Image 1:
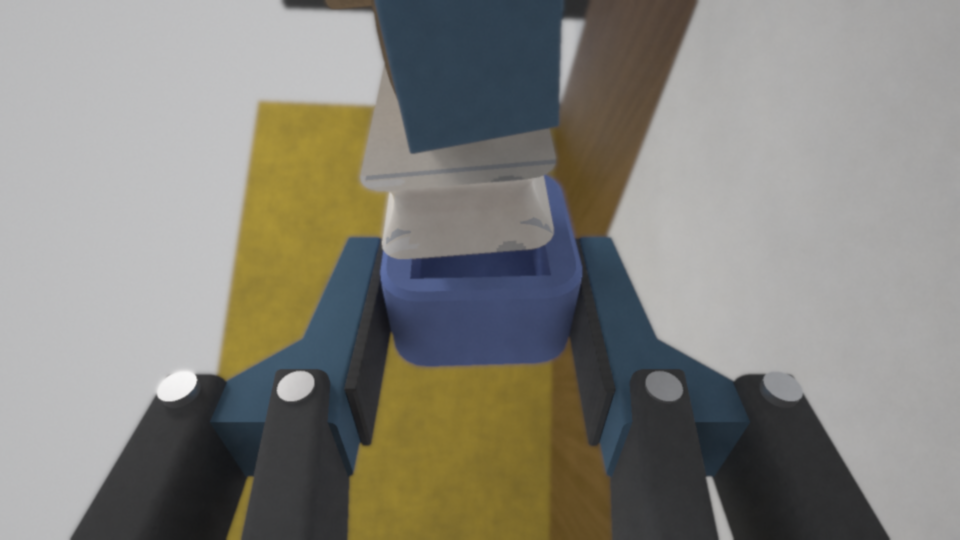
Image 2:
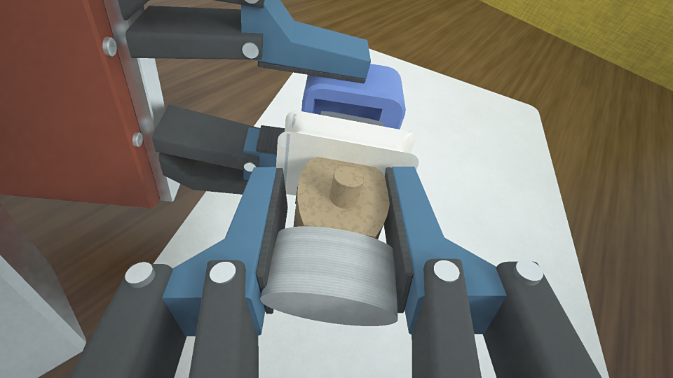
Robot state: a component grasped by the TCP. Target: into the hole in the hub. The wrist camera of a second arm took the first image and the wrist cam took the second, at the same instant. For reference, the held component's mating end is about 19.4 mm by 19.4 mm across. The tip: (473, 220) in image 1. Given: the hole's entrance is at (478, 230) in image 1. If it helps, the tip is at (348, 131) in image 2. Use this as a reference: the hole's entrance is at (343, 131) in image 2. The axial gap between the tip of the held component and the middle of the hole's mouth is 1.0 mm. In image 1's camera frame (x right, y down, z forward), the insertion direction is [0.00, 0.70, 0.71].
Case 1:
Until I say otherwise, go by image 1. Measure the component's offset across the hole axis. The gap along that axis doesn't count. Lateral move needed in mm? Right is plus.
0.9 mm

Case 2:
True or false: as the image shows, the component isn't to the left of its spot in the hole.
False

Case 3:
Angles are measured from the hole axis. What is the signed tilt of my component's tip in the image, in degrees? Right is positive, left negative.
5°

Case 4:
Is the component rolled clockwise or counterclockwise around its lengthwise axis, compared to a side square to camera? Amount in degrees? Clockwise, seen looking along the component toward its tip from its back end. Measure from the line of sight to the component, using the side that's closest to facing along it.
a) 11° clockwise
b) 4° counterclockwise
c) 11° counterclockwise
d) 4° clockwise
d

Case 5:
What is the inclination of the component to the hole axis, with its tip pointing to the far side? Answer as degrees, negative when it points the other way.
3

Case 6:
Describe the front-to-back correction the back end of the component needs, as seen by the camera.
Leaning away from the camera

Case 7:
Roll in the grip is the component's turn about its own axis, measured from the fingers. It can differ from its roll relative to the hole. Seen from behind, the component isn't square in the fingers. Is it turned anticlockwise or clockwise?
clockwise

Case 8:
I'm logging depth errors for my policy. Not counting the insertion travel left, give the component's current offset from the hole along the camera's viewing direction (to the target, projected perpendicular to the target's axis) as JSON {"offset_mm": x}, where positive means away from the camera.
{"offset_mm": 1.6}

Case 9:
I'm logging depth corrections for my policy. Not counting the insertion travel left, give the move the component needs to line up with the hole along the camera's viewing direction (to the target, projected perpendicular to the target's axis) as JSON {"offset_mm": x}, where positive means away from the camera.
{"offset_mm": -1.6}
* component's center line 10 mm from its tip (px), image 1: (467, 173)
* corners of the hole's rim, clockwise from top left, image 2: (314, 98), (382, 109), (368, 159), (308, 150)
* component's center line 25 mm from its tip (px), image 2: (343, 178)
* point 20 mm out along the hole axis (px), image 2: (340, 171)
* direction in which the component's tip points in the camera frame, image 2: [0.08, -0.66, 0.75]
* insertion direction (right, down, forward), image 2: [0.05, -0.73, 0.68]
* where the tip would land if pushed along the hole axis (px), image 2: (348, 129)
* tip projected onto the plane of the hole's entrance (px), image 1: (473, 224)

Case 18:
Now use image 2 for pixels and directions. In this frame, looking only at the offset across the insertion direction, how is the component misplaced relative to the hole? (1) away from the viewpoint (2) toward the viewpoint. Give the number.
2

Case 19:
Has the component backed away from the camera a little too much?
No

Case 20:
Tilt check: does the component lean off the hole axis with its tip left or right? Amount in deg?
2° right
